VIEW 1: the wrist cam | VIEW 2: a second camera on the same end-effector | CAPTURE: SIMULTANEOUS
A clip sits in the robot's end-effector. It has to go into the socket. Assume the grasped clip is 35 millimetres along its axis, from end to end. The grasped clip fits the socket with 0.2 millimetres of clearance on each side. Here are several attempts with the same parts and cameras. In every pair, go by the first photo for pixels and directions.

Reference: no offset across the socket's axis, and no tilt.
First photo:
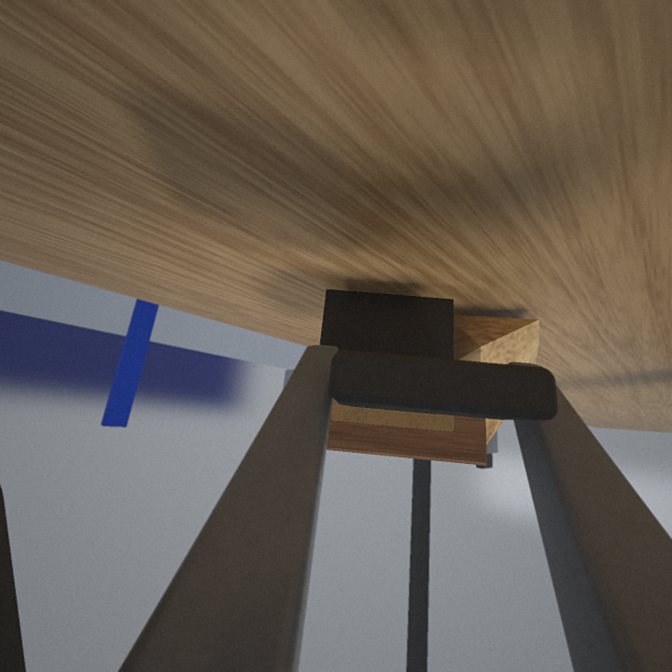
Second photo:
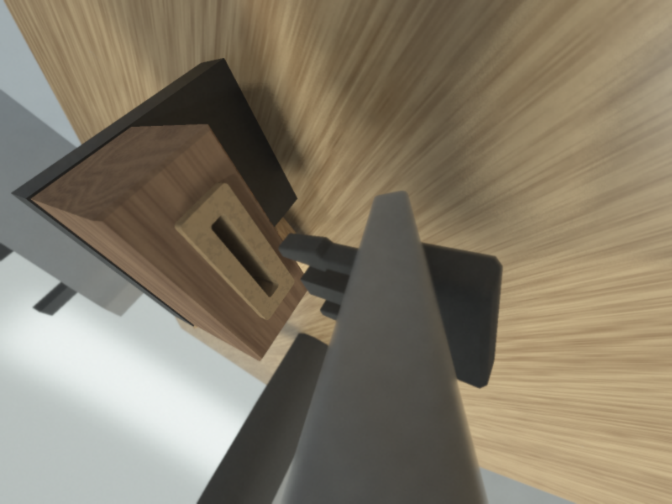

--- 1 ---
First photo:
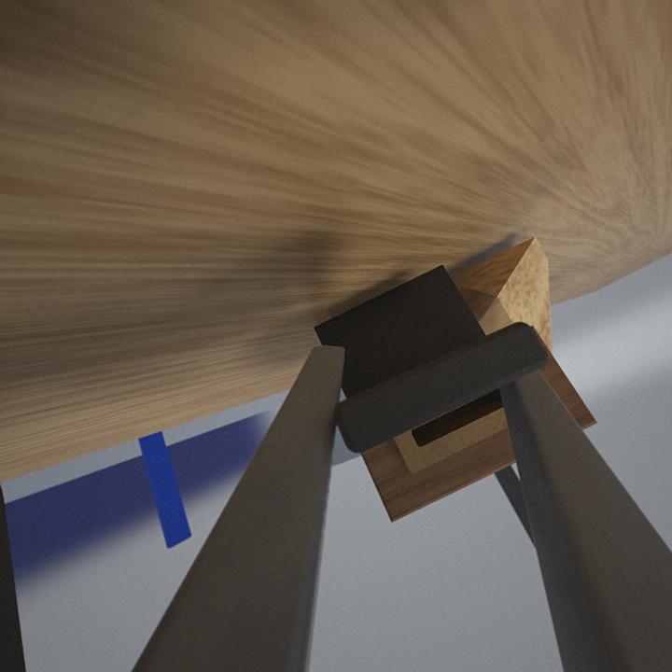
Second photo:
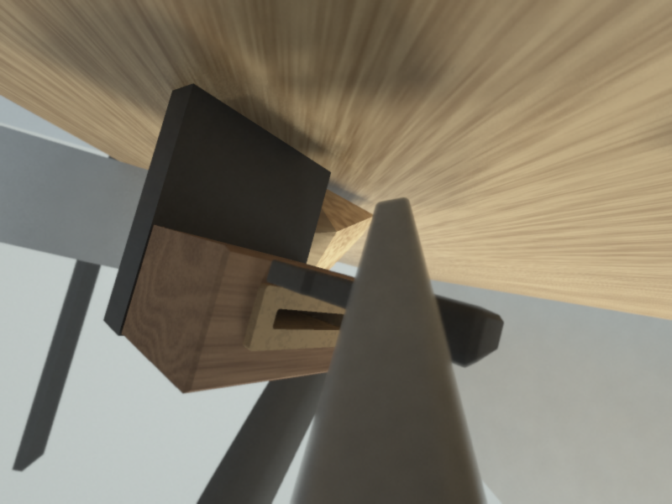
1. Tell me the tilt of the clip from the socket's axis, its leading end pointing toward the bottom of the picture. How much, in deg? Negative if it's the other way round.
2
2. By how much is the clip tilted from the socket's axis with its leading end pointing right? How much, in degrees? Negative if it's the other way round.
-6
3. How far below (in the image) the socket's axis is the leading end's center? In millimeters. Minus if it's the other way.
-4.0
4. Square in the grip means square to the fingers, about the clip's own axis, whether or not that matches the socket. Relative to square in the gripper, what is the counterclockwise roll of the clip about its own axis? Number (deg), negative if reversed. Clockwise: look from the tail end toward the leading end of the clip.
29
